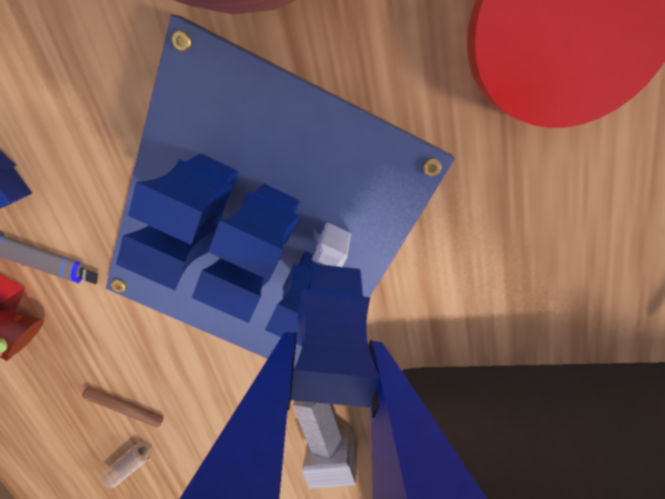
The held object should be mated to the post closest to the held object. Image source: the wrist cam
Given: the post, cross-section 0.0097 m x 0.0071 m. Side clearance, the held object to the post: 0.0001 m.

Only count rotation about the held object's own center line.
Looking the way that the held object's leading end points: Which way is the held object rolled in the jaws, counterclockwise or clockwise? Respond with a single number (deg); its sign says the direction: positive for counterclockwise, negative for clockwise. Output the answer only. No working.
0
